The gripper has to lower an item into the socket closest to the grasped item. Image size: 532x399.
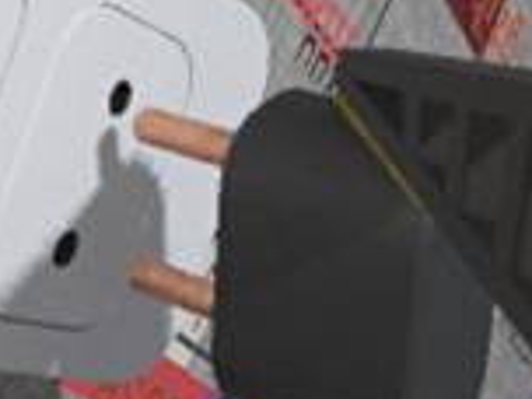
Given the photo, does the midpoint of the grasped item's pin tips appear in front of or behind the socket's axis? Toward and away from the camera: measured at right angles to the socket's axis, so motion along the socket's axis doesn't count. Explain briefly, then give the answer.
Tip at (139, 198), socket at (93, 173)
Gap along the axis ≈ 5.5 mm
Pushed straight in, it lands at (102, 183)
Its miss has a component of 12.1 px away from the viewer
Scale that way ≈ 4.59 px/mm
Offset = 12.1 / 4.59 = 2.6 mm
So: behind
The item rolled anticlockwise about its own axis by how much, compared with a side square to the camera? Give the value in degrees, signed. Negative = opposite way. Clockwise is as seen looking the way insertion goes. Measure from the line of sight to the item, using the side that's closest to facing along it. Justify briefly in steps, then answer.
Across its tip, its midline runs from (136, 287) to (141, 106)
Square to the camera, that would run from (107, 293) to (169, 105)
So it's rolled about 30° anticlockwise
So: 30
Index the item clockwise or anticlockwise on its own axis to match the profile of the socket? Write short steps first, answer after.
Across its tip, its midline runs from (136, 287) to (141, 106)
Matched to the socket, that would run from (108, 293) to (169, 104)
So it's rolled about 29° anticlockwise
So: clockwise
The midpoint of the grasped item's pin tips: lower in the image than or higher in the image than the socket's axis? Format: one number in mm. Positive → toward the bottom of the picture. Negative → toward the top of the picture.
0.7
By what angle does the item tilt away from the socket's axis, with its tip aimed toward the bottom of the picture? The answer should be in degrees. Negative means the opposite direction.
2
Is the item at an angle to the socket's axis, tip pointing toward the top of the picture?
no
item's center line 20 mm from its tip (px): (292, 252)
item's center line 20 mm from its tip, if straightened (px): (290, 259)
